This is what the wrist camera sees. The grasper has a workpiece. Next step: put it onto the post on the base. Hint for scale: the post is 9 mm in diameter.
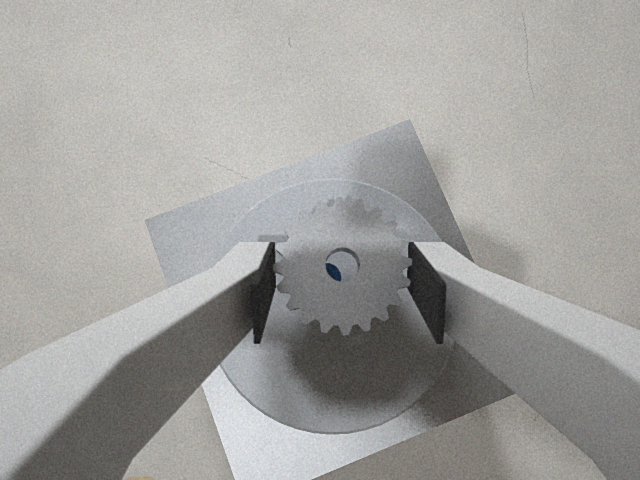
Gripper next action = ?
Shift the workpiece 4.4 mm left and 2.7 mm toward the bottom of the picture. Then push it straight on.
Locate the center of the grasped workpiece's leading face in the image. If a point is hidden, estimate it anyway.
(341, 267)
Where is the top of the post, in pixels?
(326, 277)
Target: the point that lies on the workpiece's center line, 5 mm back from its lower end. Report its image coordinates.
(342, 265)
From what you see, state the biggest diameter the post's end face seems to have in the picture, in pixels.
18
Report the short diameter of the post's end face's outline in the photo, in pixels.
17
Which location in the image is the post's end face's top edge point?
(326, 268)
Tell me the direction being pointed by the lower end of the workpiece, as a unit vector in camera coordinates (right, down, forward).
[0.00, 0.16, 0.99]
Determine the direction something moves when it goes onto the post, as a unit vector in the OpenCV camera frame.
[0.00, 0.16, 0.99]
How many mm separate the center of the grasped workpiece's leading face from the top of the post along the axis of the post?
Unclear from nearly end-on: probably 0 to 8 mm. A side view would help.
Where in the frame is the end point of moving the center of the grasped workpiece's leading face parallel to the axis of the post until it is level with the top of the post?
(341, 268)
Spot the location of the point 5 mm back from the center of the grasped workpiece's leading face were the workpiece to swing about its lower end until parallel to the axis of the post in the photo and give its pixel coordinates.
(342, 265)
